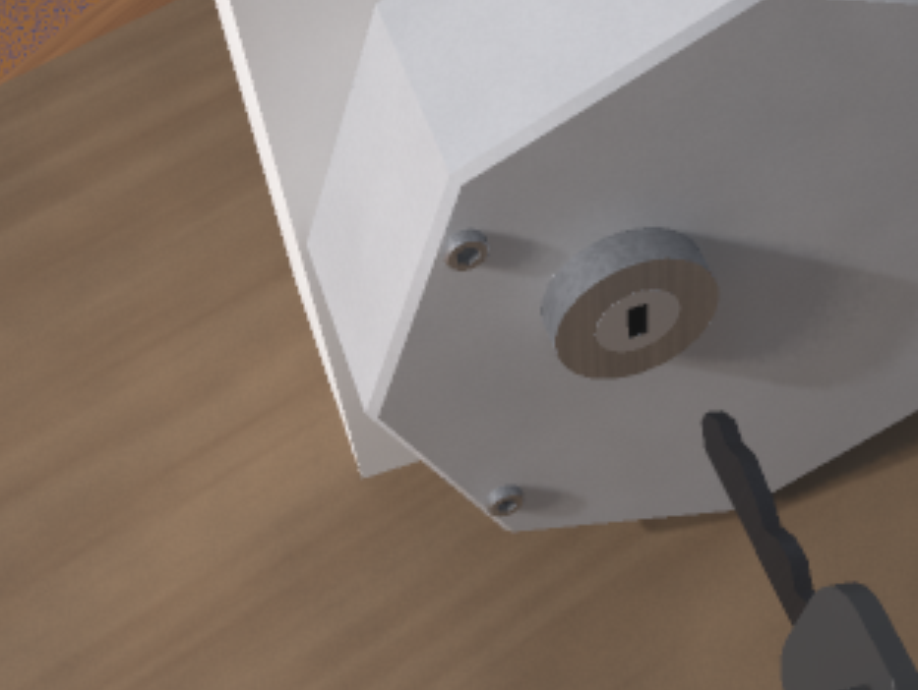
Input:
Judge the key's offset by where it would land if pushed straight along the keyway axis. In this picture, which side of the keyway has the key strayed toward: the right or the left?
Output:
It has strayed toward the right.
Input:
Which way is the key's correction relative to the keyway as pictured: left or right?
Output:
Left
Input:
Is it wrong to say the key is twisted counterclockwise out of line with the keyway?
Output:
Yes
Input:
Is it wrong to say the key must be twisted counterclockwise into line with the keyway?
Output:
No
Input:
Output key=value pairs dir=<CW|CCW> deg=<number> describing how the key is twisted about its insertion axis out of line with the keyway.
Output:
dir=CW deg=18
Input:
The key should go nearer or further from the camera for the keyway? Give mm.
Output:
Nearer, 8 mm.
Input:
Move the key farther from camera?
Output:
No
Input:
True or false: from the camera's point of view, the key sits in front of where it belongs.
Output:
False
